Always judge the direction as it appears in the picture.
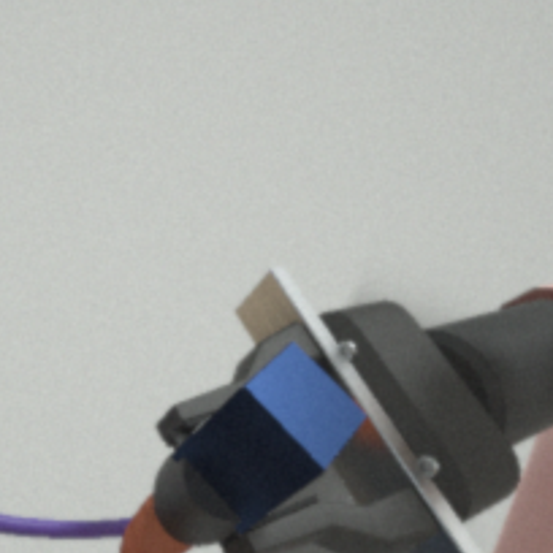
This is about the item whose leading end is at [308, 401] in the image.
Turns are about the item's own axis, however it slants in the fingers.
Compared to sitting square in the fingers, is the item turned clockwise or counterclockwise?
counterclockwise
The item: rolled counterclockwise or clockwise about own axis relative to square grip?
counterclockwise
